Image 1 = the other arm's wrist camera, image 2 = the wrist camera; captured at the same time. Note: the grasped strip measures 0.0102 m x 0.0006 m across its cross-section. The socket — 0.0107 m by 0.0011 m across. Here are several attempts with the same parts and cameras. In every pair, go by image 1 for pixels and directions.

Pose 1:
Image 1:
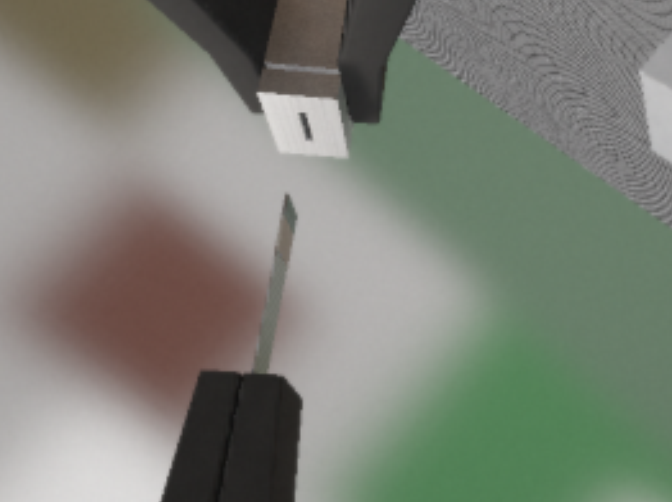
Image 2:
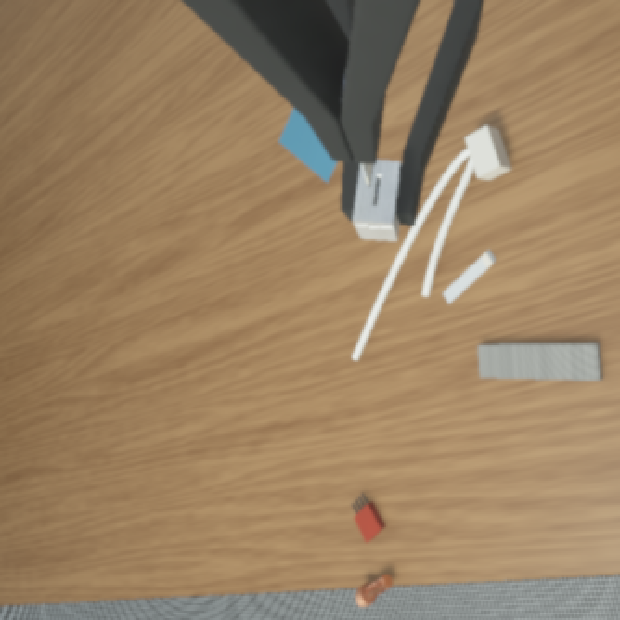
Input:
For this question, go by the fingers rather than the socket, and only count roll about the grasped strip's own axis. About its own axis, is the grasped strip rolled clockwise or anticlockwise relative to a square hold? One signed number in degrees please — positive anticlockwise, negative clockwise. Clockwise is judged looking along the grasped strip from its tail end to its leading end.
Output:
0.0
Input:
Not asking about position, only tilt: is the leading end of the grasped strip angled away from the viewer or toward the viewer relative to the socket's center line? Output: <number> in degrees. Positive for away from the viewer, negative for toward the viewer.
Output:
0.0
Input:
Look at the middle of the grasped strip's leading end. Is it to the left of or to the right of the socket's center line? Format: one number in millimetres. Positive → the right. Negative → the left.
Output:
0.0
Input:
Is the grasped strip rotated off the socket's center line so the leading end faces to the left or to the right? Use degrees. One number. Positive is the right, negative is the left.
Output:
0.0
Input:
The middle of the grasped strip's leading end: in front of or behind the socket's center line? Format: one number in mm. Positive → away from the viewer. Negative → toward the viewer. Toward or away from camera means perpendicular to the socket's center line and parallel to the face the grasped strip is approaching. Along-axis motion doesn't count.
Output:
0.0
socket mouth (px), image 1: (306, 127)
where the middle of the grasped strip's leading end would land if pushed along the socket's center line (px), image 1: (306, 127)
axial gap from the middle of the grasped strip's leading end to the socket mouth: 15.5 mm

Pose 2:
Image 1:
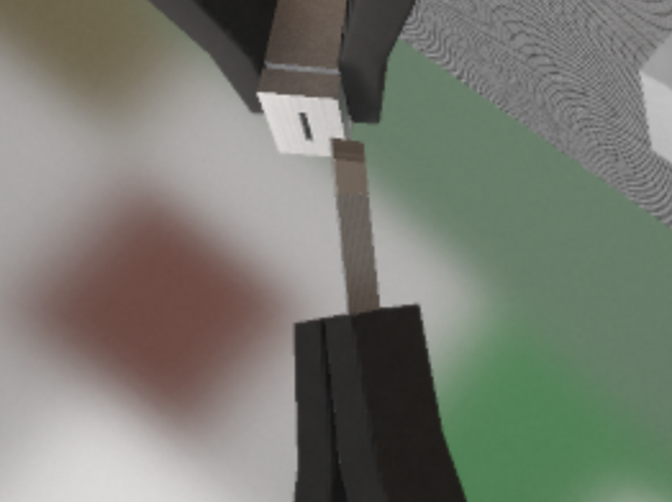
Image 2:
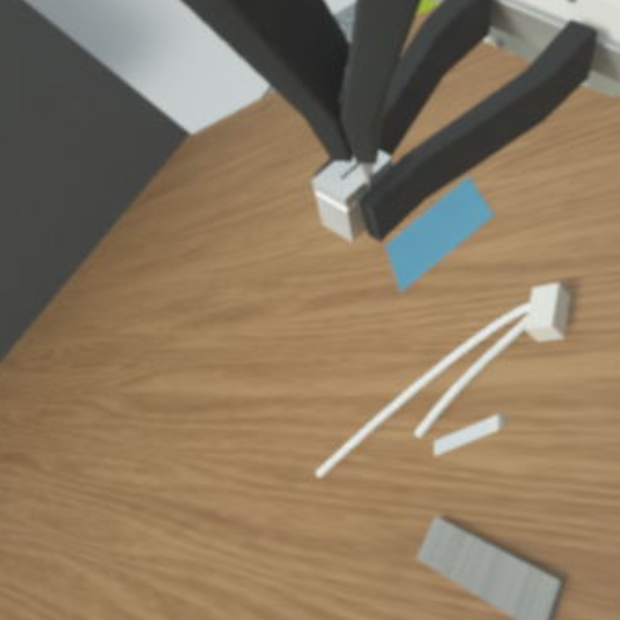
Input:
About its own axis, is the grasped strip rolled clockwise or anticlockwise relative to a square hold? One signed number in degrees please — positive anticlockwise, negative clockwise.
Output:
-1.9
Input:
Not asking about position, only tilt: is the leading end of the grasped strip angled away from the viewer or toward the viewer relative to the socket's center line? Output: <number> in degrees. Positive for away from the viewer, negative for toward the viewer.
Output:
-15.4
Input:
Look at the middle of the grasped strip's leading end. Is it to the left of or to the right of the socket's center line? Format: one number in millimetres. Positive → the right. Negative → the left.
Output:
7.5
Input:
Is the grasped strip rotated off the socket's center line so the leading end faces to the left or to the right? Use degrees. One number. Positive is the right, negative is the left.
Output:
-14.9
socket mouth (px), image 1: (306, 127)
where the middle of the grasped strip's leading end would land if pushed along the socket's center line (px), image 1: (348, 130)
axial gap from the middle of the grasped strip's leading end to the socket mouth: 2.0 mm
